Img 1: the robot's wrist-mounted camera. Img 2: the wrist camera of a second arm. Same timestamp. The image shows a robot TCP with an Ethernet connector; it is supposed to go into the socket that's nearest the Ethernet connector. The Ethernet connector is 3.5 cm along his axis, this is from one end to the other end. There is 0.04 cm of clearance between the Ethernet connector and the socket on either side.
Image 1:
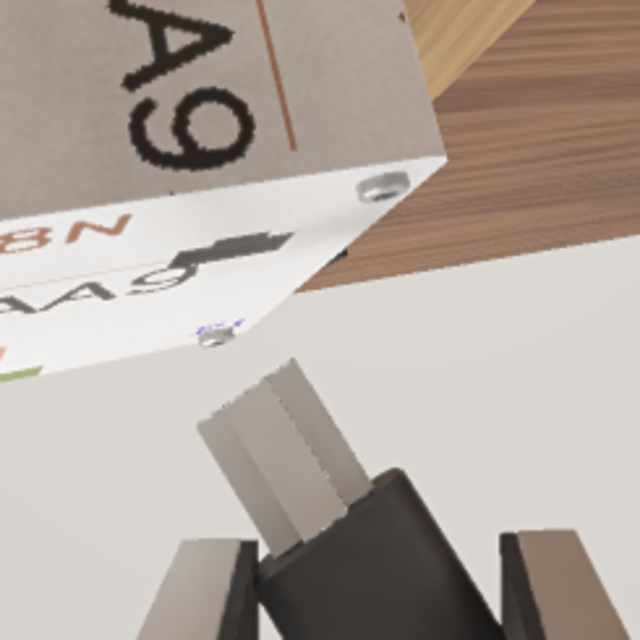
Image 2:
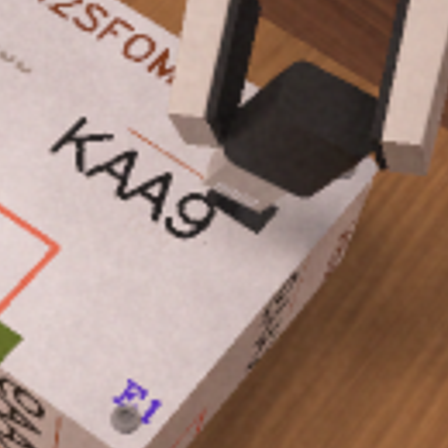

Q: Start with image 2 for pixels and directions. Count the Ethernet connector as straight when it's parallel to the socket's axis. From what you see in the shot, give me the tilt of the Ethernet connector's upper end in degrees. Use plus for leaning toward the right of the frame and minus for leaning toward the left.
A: 19°
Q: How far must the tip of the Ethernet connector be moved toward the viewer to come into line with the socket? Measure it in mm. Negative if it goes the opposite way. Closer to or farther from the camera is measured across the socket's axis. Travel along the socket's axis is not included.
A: -5.2
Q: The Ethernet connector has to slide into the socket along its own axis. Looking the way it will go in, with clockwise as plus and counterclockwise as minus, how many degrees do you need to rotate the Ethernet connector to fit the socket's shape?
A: +20°
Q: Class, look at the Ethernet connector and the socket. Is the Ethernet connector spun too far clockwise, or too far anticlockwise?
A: anticlockwise
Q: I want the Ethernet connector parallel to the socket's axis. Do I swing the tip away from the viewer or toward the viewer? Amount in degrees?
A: 9° toward
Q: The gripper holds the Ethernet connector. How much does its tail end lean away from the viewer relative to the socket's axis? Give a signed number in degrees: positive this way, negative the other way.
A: -9
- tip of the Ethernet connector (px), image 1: (246,389)
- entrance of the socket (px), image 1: (230,251)
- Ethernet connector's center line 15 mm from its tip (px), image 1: (325,520)
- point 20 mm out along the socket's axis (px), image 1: (272,452)
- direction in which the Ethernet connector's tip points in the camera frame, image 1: [-0.55, -0.82, 0.16]
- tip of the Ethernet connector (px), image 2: (235,182)
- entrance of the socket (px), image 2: (240,203)
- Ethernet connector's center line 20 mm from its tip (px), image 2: (287,142)
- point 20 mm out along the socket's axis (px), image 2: (258,139)
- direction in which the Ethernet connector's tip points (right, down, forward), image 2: [-0.29, 0.24, 0.93]
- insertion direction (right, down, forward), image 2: [-0.02, 0.48, 0.88]
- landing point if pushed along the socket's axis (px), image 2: (224,223)
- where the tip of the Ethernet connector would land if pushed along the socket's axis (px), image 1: (220,264)
